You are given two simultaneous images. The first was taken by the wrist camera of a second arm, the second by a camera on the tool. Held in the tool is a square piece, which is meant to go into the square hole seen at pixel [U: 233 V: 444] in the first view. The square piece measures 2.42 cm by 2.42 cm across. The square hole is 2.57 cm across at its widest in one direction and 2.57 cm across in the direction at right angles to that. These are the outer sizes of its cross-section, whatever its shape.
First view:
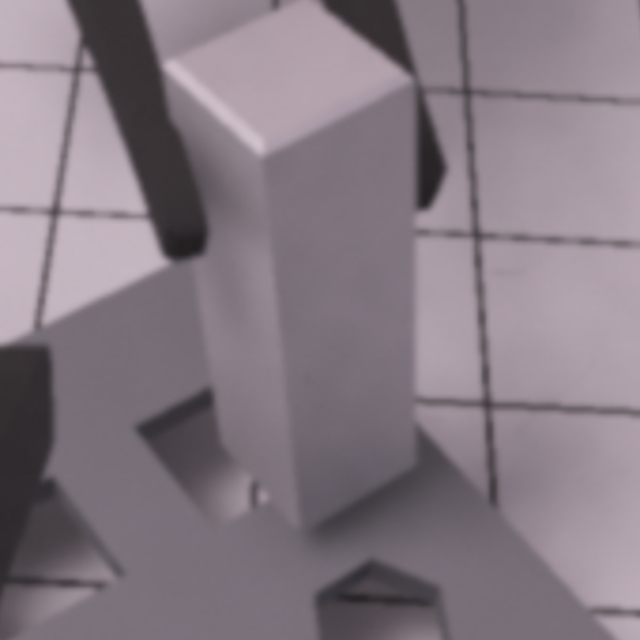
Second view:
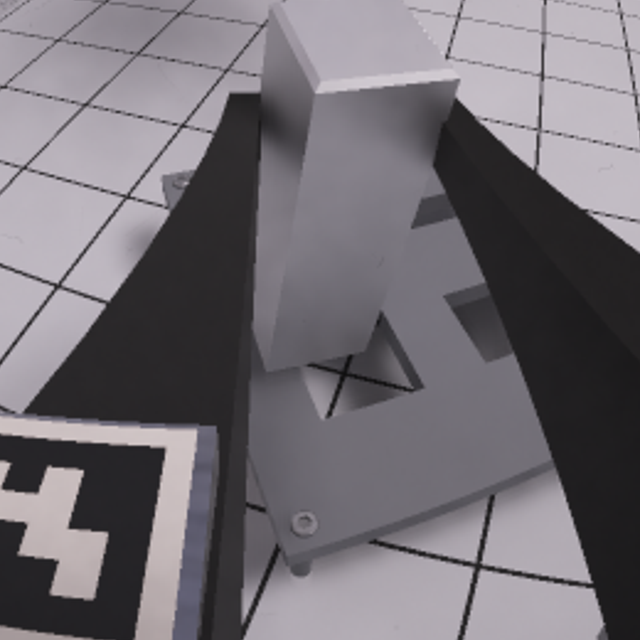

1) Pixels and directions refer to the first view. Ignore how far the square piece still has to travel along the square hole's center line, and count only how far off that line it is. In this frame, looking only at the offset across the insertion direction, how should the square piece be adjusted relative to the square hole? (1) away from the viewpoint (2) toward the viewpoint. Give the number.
1

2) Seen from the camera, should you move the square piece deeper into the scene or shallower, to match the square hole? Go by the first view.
Deeper

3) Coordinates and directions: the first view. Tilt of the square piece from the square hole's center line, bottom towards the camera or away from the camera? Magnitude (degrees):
3.7 deg towards

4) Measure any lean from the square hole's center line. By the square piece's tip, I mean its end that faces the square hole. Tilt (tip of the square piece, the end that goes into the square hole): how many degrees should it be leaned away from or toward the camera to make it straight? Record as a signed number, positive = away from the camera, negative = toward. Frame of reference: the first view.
3.7°

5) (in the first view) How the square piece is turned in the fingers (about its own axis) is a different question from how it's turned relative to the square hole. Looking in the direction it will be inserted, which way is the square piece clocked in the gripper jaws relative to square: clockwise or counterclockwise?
Counterclockwise

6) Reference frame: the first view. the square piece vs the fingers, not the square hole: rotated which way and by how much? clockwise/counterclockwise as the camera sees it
counterclockwise, 16.1°

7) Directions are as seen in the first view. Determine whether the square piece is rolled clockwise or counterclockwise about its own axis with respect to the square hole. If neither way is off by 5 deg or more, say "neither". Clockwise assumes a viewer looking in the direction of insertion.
neither

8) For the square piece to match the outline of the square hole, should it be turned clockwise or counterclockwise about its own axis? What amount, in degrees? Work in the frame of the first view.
1.2 deg counterclockwise

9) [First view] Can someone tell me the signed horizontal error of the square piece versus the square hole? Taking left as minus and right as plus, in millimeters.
+15 mm

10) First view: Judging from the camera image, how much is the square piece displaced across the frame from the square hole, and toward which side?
15 mm toward the right

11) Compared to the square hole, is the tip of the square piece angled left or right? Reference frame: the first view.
Right.

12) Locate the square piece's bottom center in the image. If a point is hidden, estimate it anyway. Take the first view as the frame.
(318, 458)

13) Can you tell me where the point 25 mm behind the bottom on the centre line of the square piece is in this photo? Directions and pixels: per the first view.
(310, 361)

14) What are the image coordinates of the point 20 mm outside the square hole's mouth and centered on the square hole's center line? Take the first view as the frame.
(236, 375)

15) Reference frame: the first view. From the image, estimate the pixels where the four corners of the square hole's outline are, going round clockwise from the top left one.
(132, 427), (251, 364), (334, 460), (214, 529)

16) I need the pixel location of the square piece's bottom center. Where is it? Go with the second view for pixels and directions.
(300, 322)

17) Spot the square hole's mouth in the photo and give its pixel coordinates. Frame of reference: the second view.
(353, 361)

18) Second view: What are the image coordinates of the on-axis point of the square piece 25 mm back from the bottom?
(314, 259)

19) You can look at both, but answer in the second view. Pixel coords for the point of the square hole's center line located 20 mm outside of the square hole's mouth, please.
(360, 308)

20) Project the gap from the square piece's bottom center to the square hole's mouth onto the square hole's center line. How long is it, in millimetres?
4 mm

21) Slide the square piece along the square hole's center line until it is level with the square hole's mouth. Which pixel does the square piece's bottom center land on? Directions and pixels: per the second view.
(300, 331)

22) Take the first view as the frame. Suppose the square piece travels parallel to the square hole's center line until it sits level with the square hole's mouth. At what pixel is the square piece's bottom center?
(316, 470)
